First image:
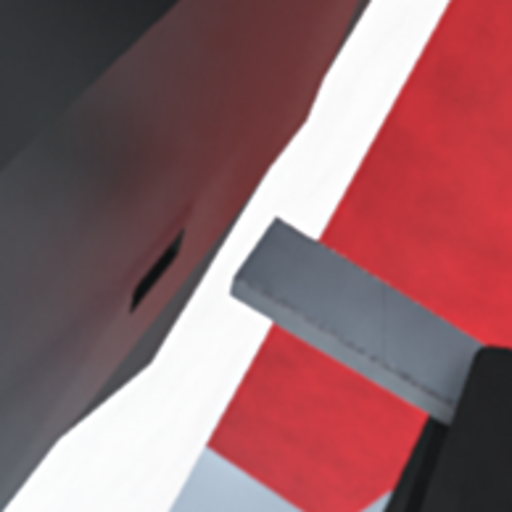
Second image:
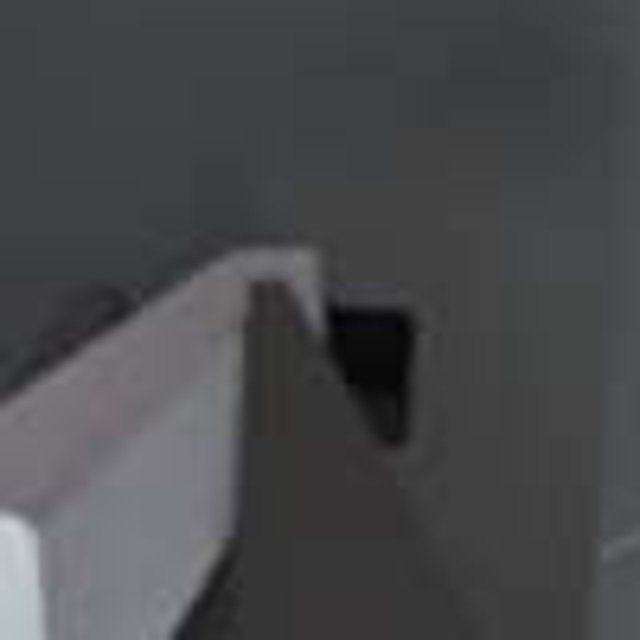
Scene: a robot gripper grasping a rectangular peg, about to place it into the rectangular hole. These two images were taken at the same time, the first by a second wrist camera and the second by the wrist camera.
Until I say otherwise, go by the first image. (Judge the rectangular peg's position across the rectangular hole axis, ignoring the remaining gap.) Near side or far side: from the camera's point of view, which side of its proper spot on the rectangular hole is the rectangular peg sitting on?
Near side
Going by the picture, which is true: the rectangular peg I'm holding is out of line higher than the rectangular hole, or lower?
higher
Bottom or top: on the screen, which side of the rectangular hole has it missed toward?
top
